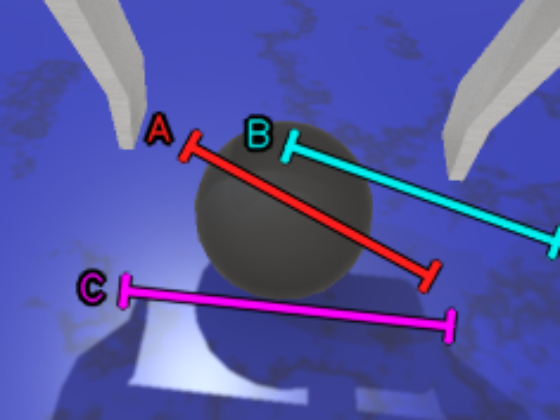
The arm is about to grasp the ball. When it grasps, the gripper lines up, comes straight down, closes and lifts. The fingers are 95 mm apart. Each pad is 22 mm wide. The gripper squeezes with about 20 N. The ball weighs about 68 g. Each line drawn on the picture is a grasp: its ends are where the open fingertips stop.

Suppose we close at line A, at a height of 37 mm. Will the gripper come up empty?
No.
